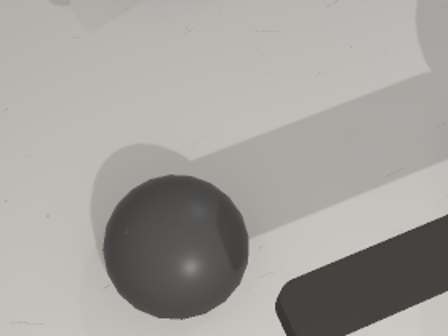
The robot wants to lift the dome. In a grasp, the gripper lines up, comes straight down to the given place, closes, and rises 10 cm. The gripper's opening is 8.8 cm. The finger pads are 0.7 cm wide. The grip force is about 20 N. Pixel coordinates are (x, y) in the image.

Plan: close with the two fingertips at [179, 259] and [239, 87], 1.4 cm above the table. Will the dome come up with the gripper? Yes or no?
No
